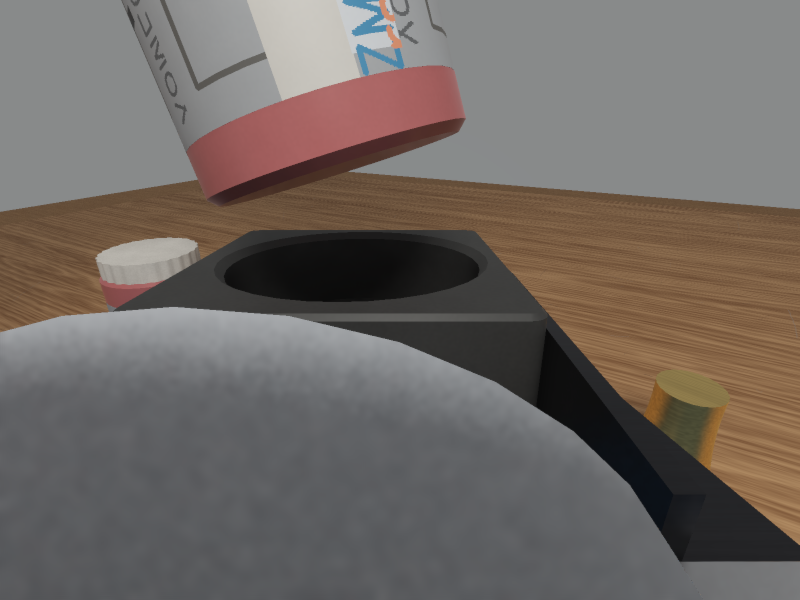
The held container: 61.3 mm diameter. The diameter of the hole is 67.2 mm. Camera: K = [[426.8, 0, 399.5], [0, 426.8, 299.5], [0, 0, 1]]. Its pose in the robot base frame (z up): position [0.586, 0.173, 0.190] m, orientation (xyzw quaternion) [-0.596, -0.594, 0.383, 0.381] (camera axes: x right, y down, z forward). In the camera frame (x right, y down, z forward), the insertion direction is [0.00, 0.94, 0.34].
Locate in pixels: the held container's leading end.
[341, 169]
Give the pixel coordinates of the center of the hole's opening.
[354, 256]
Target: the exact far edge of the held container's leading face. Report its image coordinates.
[344, 172]
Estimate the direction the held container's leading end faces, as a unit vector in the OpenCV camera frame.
[0.29, 0.91, 0.28]
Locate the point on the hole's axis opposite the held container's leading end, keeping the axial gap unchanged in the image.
[351, 168]
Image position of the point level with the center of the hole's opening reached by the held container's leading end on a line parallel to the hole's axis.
[345, 264]
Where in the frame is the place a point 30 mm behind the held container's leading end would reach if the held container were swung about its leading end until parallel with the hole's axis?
[334, 22]
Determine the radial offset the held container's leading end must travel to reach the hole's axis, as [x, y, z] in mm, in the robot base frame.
[-7.5, 1.7, -0.6]
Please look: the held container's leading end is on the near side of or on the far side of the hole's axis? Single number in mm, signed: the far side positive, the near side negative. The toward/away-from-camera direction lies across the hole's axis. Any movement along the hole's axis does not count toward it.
-7
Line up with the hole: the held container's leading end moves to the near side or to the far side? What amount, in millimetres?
Far side, 7 mm
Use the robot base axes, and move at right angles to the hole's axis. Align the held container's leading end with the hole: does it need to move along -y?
No
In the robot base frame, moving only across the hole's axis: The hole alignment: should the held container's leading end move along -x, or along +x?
-x
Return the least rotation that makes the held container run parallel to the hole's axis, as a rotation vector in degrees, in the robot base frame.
[-17, 3, -1]
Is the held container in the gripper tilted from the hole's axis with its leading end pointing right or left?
Right
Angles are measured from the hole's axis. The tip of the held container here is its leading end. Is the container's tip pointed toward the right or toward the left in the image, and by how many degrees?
Toward the right, 16°
